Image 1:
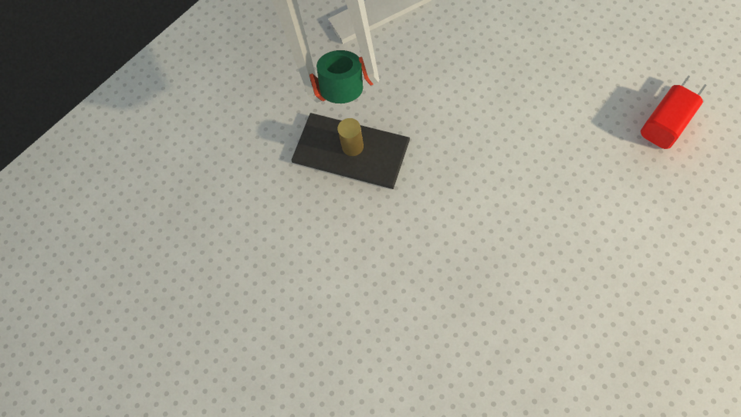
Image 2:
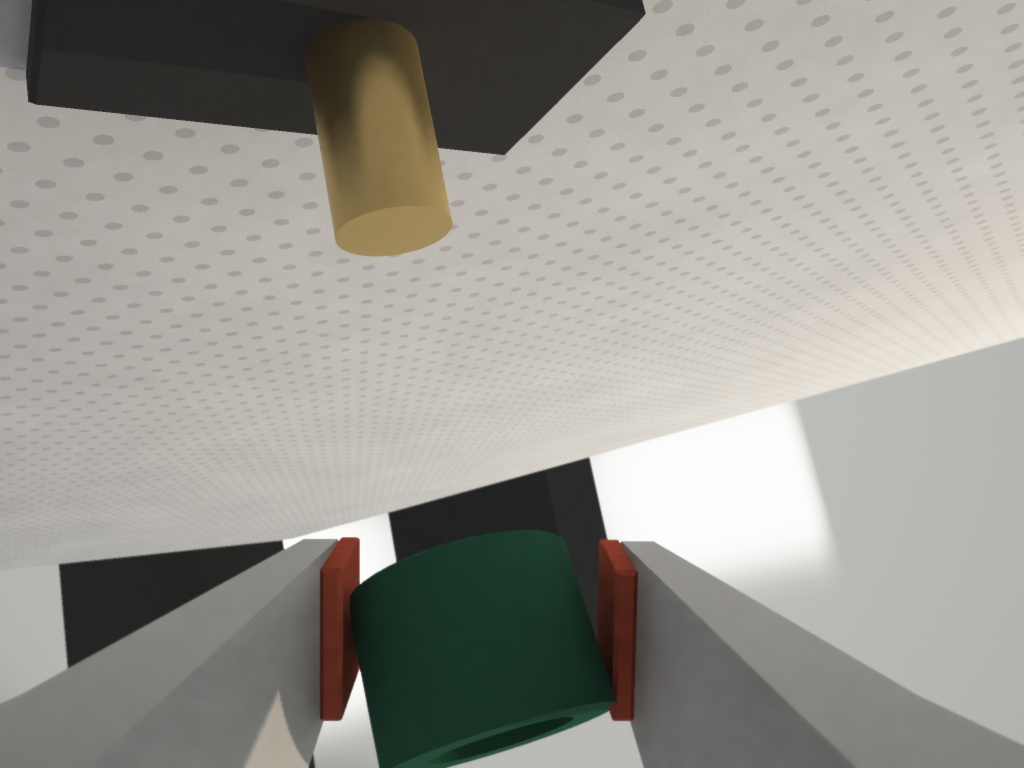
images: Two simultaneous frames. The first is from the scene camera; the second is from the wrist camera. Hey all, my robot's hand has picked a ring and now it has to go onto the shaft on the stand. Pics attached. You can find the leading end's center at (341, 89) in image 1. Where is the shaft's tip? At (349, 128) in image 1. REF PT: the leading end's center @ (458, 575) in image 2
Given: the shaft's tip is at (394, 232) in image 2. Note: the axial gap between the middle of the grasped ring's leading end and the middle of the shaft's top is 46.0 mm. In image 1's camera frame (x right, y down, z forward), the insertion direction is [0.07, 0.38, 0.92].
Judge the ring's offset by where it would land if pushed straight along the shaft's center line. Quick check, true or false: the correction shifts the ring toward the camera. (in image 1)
True

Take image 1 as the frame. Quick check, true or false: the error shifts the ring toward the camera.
False

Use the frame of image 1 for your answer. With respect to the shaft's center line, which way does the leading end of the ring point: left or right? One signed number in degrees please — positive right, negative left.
-4

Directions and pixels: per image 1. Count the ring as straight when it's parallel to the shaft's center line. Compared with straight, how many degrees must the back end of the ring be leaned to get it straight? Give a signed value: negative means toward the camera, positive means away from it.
-15°

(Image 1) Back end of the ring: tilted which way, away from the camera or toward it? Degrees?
Away from the camera, 15°

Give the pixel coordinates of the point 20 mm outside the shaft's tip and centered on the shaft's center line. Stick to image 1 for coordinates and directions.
(346, 113)

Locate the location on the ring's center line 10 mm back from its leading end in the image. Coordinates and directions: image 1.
(340, 76)

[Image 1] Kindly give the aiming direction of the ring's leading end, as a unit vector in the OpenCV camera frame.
[0.04, 0.61, 0.79]

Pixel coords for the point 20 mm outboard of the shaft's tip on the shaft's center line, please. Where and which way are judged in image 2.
(420, 374)

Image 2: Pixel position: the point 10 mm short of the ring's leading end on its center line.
(479, 657)

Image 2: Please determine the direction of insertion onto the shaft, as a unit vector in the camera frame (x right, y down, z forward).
[-0.20, -0.96, 0.21]

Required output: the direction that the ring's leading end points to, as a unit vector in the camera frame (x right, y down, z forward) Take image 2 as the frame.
[-0.28, -0.85, 0.45]

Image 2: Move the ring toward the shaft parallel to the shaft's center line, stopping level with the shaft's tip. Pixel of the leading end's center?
(394, 226)

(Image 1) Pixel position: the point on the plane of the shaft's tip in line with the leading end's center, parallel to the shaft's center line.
(348, 125)
